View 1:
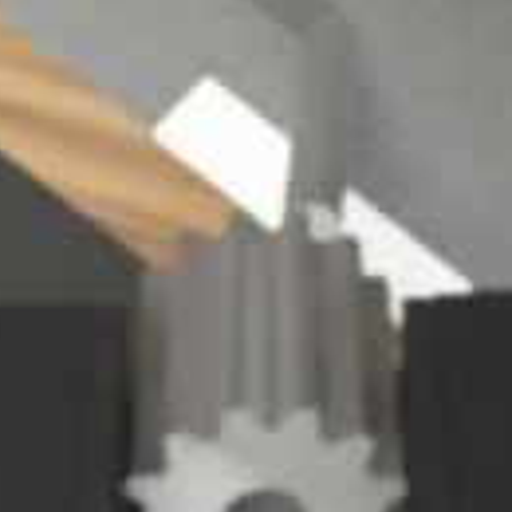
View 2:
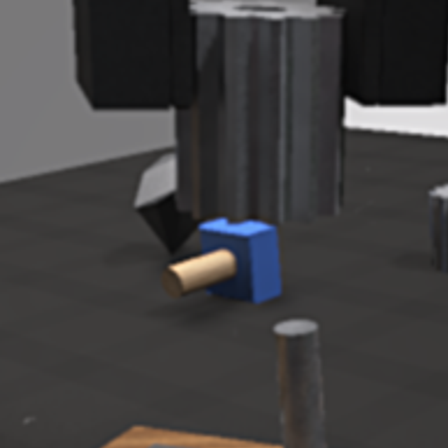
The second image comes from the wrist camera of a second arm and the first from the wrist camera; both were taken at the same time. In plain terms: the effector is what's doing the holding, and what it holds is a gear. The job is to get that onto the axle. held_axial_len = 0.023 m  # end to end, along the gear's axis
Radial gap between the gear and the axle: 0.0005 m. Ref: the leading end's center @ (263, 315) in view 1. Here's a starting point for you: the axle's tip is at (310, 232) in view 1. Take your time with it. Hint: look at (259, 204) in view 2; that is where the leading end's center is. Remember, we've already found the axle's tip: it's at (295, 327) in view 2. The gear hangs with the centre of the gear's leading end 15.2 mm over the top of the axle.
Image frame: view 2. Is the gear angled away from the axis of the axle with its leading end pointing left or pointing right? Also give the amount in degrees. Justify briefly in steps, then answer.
Leading end at (259, 204)
20 mm back along its center line: (260, 33)
If it were straight, that would be at (245, 33)
The difference has a component of 14.9 px right
At about 8.73 px/mm, that's 14.9 / 8.73 = 1.7 mm
Its tail end leans asin(1.7 / 20) = 5° that way, so its leading end points left
Answer: left, 5°
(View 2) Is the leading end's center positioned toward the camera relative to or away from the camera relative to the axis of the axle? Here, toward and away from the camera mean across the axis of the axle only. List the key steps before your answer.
View 2: leading end at (259, 204), axle at (295, 327)
View 1: leading end at (263, 315), axle at (310, 232)
Let g be the gap along the axis, d the offset away from view 2's camera, and s the offset to the right in view 2
s ≈ -3.2 mm
In view 2 it looks 15.0 mm out along the axis: 0.95 g + 0.31 d = 15.0
In view 1 it looks 6.5 mm out along the axis: 0.54 g - 0.83 d + 0.11 s = 6.5
Solving: g = 15.2 mm, d = 1.7 mm
Answer: away
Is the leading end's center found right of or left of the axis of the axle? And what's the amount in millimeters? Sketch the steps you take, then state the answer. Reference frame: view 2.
Leading end at (259, 204), axle at (295, 327)
Gap along the axis ≈ 15.2 mm
Pushed straight on, it lands at (269, 324)
Its miss has a component of 26.1 px left
Scale that way ≈ 8.08 px/mm
Offset = 26.1 / 8.08 = 3.2 mm
Answer: left, 3.2 mm
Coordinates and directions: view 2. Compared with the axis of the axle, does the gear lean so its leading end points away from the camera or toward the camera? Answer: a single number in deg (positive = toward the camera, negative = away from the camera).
-2
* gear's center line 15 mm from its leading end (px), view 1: (264, 448)
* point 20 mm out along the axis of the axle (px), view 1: (295, 381)
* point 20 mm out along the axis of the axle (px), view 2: (283, 166)
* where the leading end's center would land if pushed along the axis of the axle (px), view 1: (276, 207)
